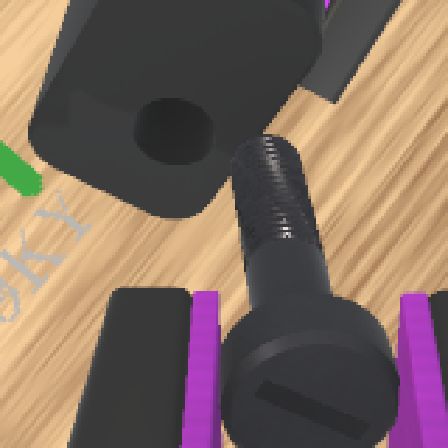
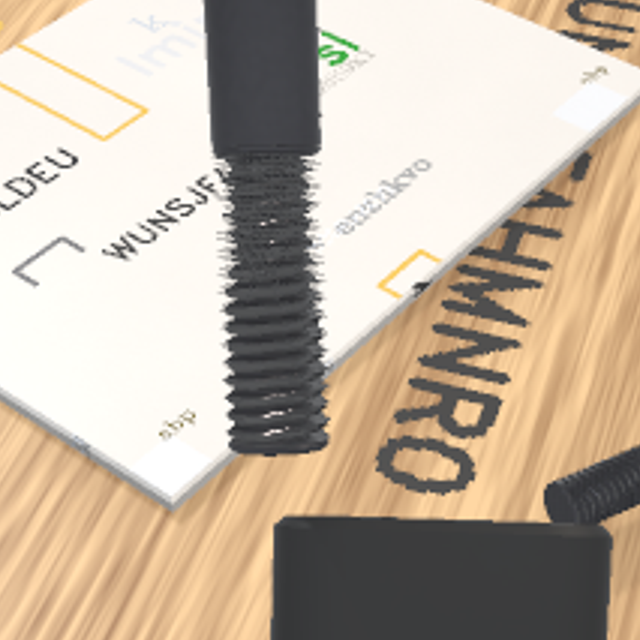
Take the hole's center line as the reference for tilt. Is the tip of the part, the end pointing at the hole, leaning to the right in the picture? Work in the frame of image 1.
No
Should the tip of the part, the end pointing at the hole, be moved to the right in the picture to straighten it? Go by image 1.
Yes
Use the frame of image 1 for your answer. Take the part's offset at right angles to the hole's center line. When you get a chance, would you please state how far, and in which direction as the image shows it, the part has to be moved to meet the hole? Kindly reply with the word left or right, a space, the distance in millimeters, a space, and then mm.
left 10.5 mm
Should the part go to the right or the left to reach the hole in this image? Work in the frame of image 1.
The left
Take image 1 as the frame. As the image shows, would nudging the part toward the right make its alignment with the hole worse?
Yes
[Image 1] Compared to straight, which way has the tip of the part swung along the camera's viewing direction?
Away from the camera
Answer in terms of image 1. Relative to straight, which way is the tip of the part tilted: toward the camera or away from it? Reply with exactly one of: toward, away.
away
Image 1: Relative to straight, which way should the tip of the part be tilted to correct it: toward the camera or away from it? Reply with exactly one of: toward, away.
toward
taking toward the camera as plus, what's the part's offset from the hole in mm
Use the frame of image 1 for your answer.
+1.3 mm
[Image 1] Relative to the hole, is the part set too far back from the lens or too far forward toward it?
Too far forward toward the lens, 1.3 mm.
